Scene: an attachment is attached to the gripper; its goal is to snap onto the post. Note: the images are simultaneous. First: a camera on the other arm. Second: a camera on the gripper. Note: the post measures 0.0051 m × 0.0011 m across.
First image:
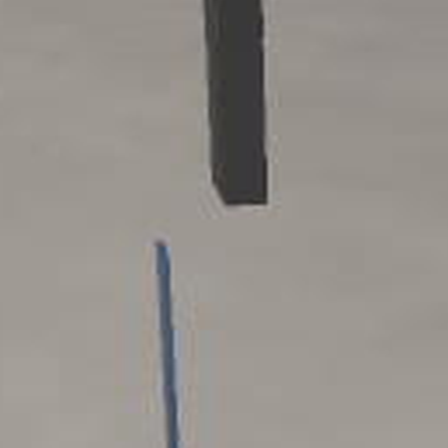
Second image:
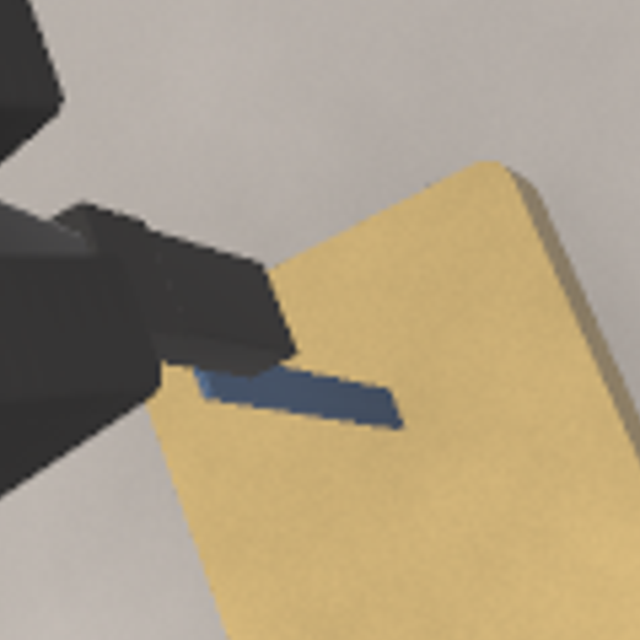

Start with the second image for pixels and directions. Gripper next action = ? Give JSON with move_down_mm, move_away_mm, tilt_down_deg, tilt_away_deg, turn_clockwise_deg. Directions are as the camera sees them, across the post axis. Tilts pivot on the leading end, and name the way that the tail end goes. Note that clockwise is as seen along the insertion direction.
{"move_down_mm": 6.2, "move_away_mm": 8.6, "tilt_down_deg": -1, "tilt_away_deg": 0, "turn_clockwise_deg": 0}
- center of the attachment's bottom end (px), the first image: x=239, y=193
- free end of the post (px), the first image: x=162, y=248
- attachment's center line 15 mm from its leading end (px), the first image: x=235, y=87
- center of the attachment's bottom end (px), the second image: x=256, y=320
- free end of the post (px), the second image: x=199, y=373
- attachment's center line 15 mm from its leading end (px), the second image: x=182, y=303
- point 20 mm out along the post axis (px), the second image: x=97, y=354
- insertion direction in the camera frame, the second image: [0.47, 0.16, 0.87]
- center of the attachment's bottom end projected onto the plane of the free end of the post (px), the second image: x=289, y=328
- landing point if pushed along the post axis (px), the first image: x=241, y=244
